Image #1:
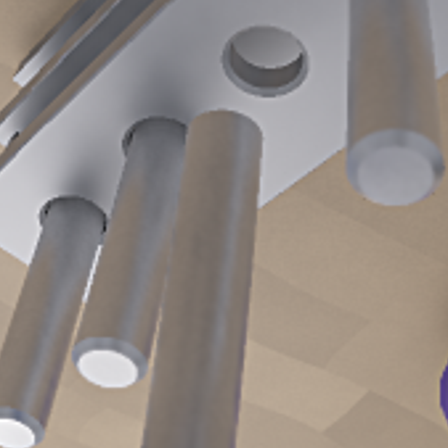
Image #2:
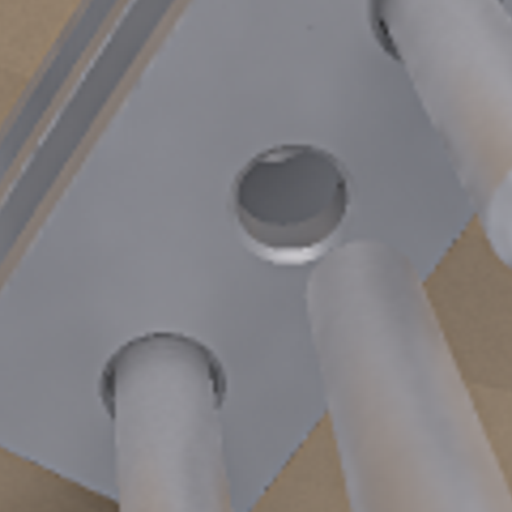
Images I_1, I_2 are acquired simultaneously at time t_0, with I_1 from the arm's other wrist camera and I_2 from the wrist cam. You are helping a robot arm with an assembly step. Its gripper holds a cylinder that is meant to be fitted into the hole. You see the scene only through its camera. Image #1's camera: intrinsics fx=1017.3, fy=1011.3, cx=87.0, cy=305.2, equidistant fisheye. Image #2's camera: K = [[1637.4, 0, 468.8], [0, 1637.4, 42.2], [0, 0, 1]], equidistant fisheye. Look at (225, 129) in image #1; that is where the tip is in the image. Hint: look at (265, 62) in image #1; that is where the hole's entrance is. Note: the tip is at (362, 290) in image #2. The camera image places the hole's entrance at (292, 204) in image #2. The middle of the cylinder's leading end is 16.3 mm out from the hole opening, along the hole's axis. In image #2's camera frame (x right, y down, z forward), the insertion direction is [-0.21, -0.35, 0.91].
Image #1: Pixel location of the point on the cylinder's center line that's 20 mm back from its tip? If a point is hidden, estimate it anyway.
(211, 261)
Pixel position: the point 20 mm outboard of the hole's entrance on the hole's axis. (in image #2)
(322, 316)
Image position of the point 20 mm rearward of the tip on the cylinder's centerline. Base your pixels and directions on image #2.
(393, 388)
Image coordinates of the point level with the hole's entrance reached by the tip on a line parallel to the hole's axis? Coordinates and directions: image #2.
(334, 203)
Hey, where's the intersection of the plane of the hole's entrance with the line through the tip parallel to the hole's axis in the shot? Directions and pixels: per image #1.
(237, 56)
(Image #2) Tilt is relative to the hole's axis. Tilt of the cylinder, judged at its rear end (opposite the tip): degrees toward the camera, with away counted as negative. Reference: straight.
10°
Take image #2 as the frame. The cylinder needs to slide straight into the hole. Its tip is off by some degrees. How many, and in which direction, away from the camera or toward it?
10 degrees, away from the camera.
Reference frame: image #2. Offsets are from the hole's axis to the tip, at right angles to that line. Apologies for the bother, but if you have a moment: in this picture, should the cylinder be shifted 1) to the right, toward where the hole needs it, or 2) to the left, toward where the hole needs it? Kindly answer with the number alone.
2
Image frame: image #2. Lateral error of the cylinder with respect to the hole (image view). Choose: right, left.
Right
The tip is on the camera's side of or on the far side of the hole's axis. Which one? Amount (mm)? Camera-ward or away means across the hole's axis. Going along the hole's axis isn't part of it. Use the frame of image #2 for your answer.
1.0 mm to the far side
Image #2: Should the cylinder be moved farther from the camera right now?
No
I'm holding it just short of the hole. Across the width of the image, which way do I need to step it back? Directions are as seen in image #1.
To the right.
